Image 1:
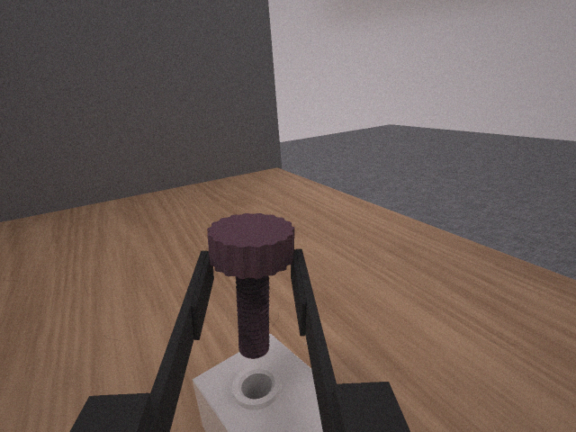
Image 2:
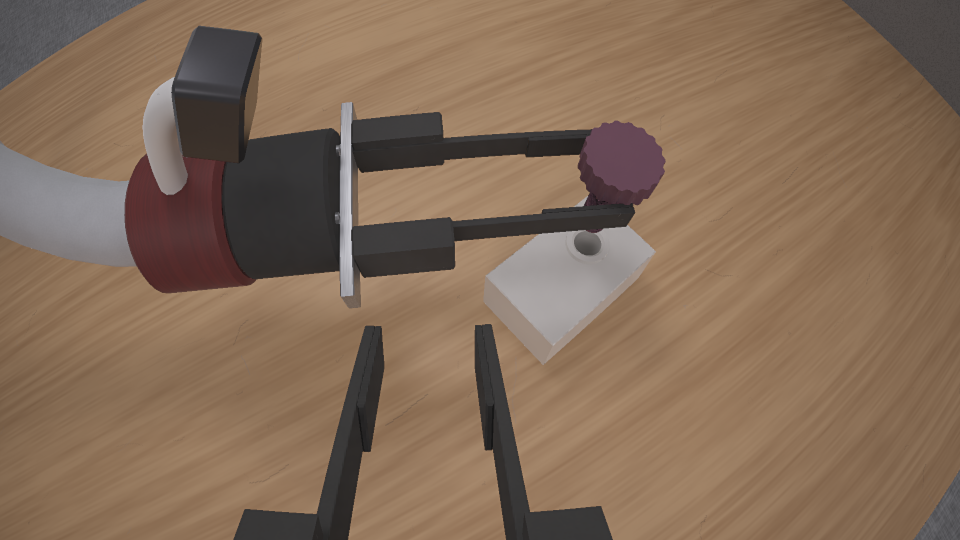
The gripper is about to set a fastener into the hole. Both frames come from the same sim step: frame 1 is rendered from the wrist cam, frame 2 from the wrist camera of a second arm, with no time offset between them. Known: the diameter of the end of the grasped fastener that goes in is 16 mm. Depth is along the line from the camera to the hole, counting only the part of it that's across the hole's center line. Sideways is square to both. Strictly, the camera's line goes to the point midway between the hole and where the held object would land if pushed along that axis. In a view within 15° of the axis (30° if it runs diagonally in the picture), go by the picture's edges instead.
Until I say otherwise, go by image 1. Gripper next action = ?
Tilt the fastener's rear end 5° left, pivoting on its tip. Shift the fastener 1 mm left and 4 mm farther from the camera. Then push it straight in.
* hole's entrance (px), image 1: (256, 383)
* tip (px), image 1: (254, 348)
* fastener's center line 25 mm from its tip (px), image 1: (253, 307)
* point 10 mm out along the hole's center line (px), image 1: (254, 369)
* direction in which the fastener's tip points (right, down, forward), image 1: [-0.01, 0.94, 0.35]
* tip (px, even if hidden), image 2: (592, 220)
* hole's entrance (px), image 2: (588, 241)
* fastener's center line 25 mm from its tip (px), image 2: (603, 199)
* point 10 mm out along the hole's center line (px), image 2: (591, 233)
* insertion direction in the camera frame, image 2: [-0.03, 0.44, 0.90]
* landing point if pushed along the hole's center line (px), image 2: (582, 245)
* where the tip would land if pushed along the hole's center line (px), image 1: (259, 389)
